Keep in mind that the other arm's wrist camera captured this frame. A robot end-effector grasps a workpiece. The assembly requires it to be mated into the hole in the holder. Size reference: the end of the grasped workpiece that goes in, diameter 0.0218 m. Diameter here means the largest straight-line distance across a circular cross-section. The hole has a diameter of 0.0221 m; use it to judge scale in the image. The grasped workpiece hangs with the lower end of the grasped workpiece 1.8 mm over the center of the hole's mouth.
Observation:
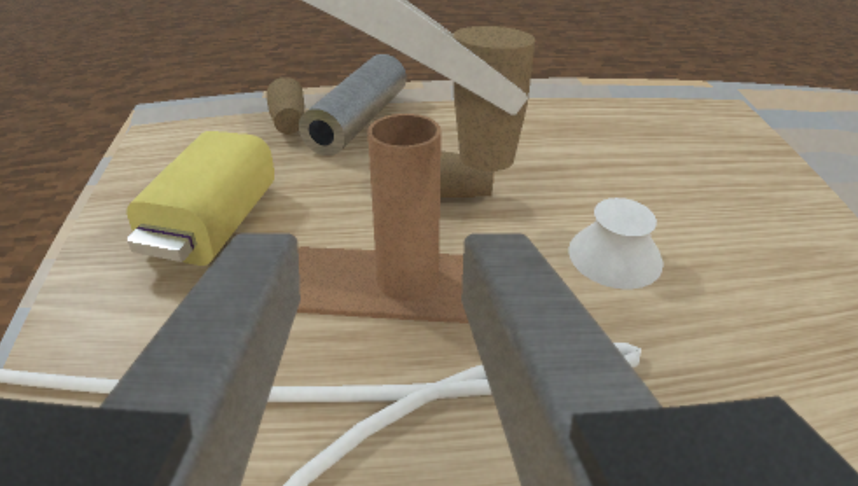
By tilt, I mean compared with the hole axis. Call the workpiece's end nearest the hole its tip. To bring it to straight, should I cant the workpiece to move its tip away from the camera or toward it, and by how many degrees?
Tip away from the camera, 4°
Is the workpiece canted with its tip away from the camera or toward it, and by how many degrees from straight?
Tip toward the camera, 4°
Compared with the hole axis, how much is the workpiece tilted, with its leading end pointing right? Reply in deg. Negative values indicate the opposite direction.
-1
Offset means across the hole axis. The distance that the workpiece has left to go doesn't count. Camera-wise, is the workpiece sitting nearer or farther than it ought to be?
nearer
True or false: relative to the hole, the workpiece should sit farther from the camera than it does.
True
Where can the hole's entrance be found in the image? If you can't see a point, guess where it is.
(404, 129)
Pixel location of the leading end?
(486, 158)
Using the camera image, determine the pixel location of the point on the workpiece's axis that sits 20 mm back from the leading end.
(490, 98)
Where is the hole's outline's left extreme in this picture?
(372, 129)
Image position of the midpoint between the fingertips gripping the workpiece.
(504, 89)
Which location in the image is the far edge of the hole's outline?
(406, 115)
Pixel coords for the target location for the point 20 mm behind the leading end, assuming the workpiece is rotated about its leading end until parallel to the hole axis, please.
(489, 99)
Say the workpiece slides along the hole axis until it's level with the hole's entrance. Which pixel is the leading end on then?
(486, 163)
